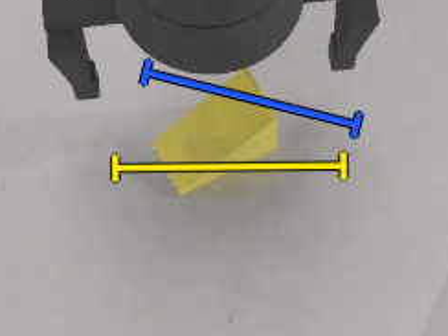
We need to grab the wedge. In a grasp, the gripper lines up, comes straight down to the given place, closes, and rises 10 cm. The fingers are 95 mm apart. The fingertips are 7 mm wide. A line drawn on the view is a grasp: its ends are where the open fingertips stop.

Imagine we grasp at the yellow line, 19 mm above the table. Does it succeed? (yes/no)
no
